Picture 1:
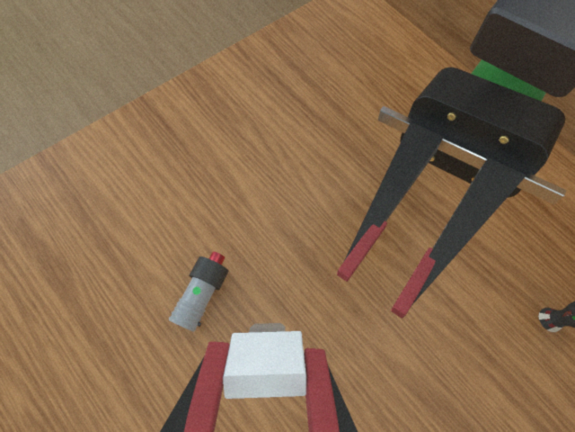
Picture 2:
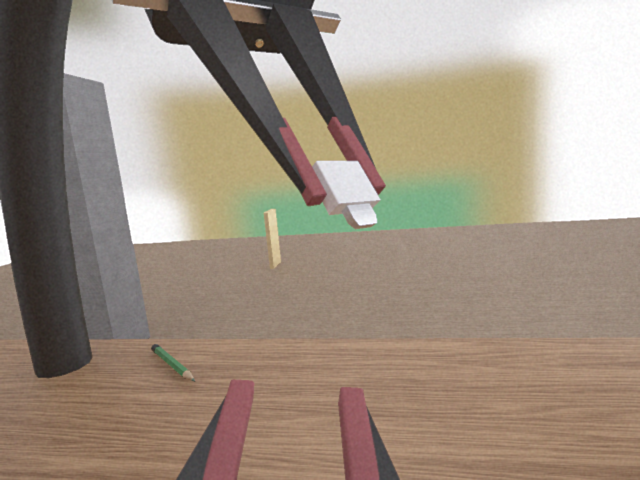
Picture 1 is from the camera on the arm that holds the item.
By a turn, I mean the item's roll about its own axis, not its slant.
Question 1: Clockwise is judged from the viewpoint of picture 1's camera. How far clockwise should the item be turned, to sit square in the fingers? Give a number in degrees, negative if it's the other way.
7
